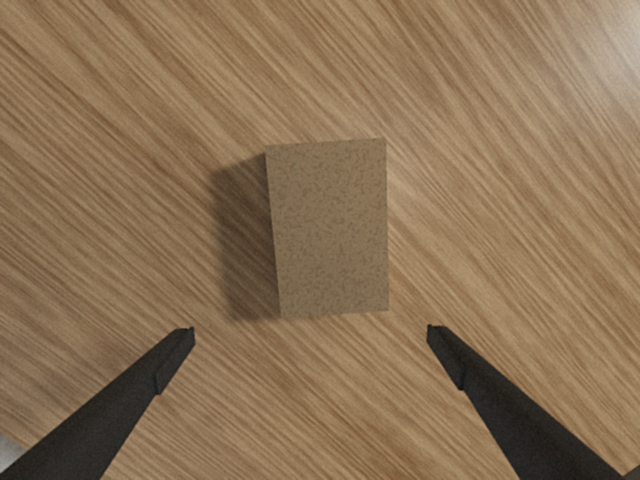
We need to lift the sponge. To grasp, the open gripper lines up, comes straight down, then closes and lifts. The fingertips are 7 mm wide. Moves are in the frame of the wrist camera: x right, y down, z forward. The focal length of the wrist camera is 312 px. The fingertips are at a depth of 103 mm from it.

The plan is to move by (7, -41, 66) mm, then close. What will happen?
It's held firmly, and lifts cleanly.

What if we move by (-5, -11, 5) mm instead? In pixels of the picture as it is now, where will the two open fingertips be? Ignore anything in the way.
(186, 299) and (407, 297)

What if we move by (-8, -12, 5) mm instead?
(176, 294) and (398, 292)

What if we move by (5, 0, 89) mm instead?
(261, 290) and (384, 289)

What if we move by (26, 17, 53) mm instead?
(291, 336) and (442, 334)

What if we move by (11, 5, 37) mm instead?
(252, 321) and (422, 319)

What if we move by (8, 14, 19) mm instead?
(236, 355) and (431, 353)

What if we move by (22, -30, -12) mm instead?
(253, 242) and (513, 241)

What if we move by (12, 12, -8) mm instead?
(225, 383) and (474, 380)
